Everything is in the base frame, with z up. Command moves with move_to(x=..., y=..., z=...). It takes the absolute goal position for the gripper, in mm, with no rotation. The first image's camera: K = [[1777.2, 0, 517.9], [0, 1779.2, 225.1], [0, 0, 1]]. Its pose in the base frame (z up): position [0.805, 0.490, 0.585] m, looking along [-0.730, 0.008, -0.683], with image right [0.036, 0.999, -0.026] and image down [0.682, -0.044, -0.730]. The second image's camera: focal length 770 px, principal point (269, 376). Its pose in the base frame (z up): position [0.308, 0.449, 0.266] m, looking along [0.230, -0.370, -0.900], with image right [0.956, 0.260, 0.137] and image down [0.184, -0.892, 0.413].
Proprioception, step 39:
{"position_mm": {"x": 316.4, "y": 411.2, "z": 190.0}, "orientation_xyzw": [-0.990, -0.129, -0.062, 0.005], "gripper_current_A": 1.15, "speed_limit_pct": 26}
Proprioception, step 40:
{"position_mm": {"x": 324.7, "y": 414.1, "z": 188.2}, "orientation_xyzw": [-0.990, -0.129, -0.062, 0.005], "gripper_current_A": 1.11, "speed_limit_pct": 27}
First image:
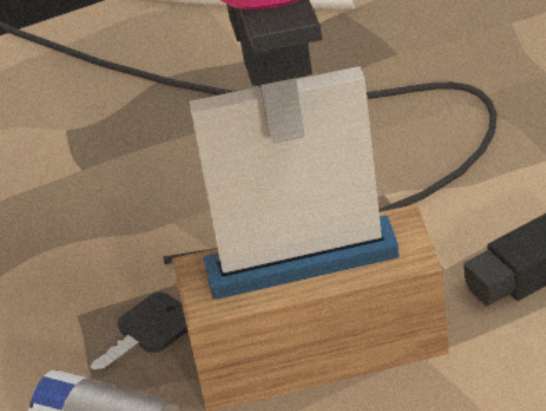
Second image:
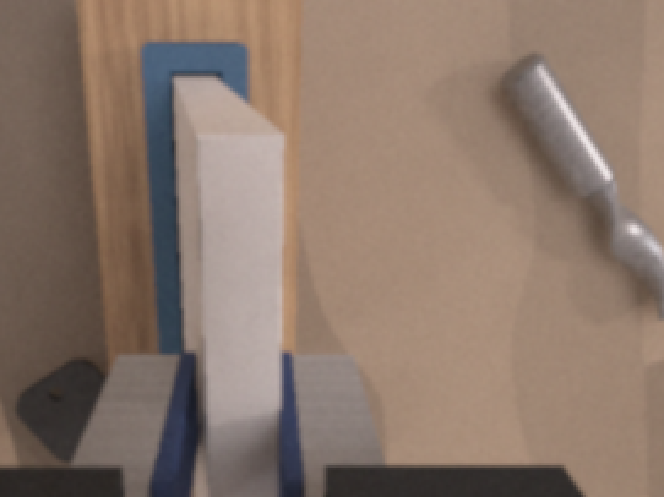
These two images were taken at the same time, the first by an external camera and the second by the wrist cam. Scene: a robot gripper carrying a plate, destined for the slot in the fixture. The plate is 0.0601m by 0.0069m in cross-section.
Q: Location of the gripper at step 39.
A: {"x": 316.4, "y": 411.2, "z": 190.0}
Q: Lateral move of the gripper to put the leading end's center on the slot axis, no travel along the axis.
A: move_to(x=325.1, y=413.9, z=188.2)
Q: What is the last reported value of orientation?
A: [-0.990, -0.129, -0.062, 0.005]
